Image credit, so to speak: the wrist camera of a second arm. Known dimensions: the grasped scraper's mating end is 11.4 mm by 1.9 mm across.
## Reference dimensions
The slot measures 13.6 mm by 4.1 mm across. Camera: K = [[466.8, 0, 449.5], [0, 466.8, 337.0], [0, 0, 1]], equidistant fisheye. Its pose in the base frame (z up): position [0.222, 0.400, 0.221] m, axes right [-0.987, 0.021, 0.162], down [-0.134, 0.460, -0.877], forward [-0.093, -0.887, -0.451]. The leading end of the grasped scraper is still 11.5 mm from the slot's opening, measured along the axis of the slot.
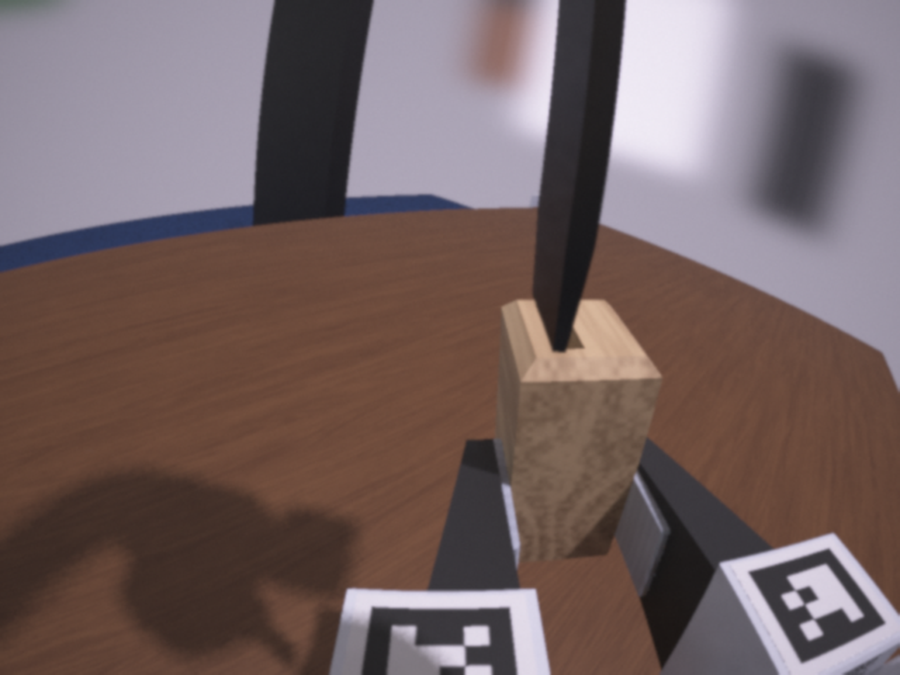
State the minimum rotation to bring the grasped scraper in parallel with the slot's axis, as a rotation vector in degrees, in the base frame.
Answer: [1, 4, 0]
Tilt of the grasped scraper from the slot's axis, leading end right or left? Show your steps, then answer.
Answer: Leading end at (546, 319)
20 mm back along its center line: (582, 62)
If it were straight, that would be at (560, 60)
The difference has a component of 22.2 px right
At about 14.33 px/mm, that's 22.2 / 14.33 = 1.5 mm
Its back end leans asin(1.5 / 20) = 4° that way, so its leading end points left
=> left
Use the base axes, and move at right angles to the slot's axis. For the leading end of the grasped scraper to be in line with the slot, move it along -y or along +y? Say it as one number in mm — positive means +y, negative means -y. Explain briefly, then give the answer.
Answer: Move right ≈ 1.2 mm, along [-0.95, 0.26, 0.17]
Move to the far side ≈ 23.6 mm, along [-0.26, -0.97, 0.04]
y: 1.2 × 0.26 + 23.6 × -0.97 = -22.6 mm
=> -22.6
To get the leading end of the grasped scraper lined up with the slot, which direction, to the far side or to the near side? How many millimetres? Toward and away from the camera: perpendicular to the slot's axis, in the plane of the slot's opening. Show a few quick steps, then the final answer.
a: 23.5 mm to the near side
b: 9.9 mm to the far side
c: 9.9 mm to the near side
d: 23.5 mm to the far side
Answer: Leading end at (546, 319), slot at (558, 325)
Gap along the axis ≈ 11.5 mm
Pushed straight in, it lands at (535, 432)
Its miss has a component of 105.5 px to the near side
Scale that way ≈ 4.48 px/mm
Offset = 105.5 / 4.48 = 23.5 mm
=> d
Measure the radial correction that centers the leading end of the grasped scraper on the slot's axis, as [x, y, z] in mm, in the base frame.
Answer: [-7.2, -22.5, 1.2]
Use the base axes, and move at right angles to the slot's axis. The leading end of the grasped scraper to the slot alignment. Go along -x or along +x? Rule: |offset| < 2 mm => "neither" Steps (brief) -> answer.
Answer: Move right ≈ 1.2 mm, along [-0.95, 0.26, 0.17]
Move to the far side ≈ 23.6 mm, along [-0.26, -0.97, 0.04]
x: 1.2 × -0.95 + 23.6 × -0.26 = -7.3 mm
=> -x
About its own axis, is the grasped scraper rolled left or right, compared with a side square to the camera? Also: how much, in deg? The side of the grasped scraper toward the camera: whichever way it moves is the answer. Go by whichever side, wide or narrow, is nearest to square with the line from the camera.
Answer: 14 deg right
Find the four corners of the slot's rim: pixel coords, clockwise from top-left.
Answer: (534, 305), (561, 305), (585, 348), (553, 349)
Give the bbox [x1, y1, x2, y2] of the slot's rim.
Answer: [534, 305, 585, 349]
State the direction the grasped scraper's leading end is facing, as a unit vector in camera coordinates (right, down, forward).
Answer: [-0.07, 0.88, 0.47]
